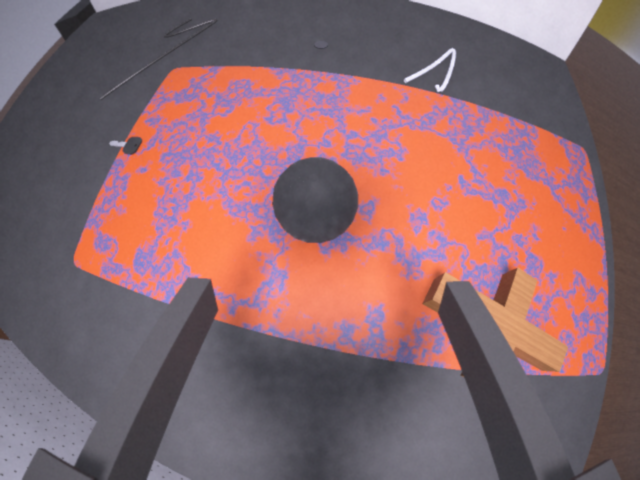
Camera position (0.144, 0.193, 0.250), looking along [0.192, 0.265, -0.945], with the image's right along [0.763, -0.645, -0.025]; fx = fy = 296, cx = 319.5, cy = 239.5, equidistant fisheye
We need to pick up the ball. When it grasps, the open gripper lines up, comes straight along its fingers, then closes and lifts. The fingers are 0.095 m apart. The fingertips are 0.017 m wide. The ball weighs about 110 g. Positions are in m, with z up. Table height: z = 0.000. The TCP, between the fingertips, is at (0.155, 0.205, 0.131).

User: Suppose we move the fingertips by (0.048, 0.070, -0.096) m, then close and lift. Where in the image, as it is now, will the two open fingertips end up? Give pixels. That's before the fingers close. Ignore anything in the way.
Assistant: (257, 207) and (374, 208)

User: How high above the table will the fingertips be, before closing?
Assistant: 0.036 m

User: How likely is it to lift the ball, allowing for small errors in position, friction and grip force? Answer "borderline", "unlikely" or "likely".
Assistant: likely

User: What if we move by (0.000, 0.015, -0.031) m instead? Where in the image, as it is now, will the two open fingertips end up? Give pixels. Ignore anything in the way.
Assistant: (221, 280) and (401, 284)

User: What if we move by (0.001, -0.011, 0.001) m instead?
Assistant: (231, 312) and (458, 313)

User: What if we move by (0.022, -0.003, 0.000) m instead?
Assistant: (260, 266) and (476, 267)

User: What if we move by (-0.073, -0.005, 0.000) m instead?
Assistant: (116, 390) and (316, 423)

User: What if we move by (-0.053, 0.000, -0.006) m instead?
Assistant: (141, 359) and (346, 381)

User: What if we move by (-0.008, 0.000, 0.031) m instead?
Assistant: (166, 291) and (459, 297)

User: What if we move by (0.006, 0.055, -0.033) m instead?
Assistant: (196, 222) and (357, 223)

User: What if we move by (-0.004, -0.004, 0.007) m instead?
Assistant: (207, 304) and (446, 307)
